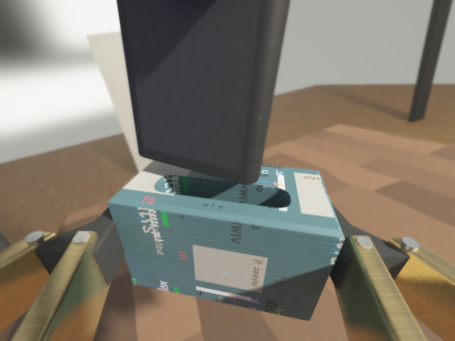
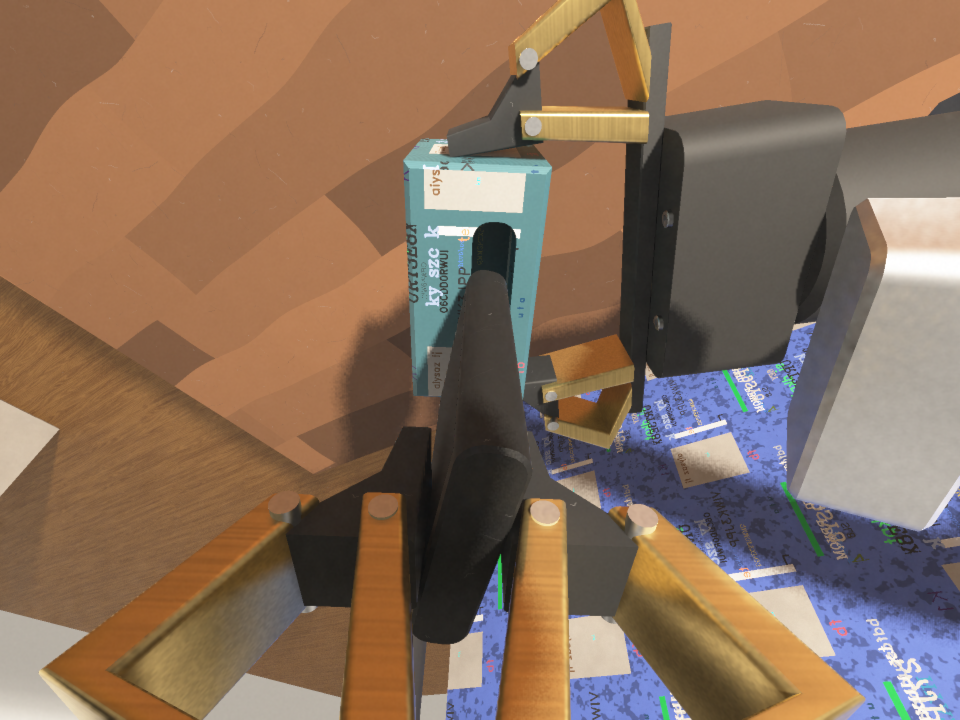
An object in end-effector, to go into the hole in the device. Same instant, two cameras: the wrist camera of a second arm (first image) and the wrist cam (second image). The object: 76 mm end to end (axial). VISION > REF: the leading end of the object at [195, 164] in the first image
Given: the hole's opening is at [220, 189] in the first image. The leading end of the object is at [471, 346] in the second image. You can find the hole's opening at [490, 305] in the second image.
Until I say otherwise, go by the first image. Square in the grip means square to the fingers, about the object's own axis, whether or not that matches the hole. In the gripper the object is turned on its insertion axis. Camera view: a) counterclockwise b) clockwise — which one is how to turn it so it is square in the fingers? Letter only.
a

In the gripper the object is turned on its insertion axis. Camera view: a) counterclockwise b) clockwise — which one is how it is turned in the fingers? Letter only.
b

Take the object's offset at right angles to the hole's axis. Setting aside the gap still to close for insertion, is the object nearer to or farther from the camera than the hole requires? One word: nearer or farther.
farther

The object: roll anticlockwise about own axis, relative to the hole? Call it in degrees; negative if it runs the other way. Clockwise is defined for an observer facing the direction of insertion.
-11

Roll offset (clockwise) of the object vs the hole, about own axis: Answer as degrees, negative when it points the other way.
11

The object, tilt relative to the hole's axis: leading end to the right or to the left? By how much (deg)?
Left, 3°
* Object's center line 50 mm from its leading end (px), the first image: [196, 5]
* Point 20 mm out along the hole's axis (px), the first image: [220, 140]
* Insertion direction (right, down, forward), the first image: [-0.02, 0.87, 0.49]
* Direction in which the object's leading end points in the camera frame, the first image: [-0.07, 0.87, 0.49]
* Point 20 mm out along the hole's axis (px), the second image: [492, 337]
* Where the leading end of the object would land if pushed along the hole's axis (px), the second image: [471, 335]
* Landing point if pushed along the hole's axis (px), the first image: [196, 178]

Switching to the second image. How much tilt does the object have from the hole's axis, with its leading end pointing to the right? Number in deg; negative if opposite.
1
